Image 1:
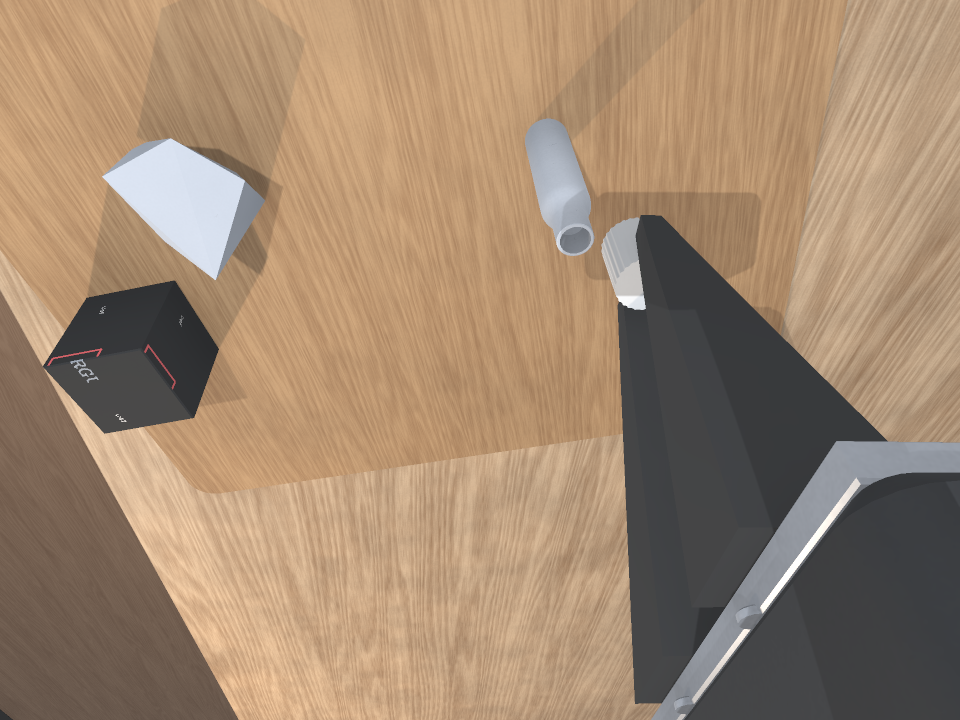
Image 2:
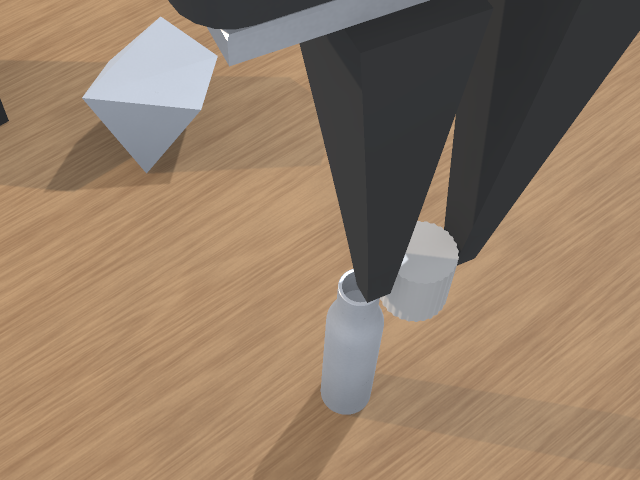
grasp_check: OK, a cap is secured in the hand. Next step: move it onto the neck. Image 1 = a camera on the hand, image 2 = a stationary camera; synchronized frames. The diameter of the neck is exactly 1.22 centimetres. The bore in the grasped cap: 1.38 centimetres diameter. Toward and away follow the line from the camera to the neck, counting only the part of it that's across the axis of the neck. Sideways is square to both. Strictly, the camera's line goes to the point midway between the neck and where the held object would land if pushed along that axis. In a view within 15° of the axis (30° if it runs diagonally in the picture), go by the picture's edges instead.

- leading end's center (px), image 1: (631, 244)
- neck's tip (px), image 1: (575, 240)
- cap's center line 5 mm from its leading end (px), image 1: (635, 253)
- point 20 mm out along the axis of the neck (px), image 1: (586, 277)
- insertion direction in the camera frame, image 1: [-0.05, -0.68, 0.73]
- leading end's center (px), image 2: (412, 291)
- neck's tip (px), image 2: (359, 286)
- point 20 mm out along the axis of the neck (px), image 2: (364, 249)
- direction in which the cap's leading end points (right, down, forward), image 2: [-0.03, 0.53, 0.85]
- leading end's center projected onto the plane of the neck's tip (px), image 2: (407, 315)
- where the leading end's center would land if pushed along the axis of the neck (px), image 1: (622, 220)
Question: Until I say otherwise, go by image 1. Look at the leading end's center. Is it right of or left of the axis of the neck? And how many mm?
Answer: right, 15.7 mm
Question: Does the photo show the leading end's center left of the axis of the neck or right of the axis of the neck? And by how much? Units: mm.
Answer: right, 15.7 mm
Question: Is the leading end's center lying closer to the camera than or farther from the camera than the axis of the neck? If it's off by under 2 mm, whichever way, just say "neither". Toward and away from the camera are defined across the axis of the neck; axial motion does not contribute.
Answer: neither
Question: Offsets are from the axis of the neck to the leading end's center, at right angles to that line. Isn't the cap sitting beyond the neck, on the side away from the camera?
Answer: No
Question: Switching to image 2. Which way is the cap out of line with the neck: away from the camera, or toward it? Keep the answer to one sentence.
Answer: It is out of line toward the camera.
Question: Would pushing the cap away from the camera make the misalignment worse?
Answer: No
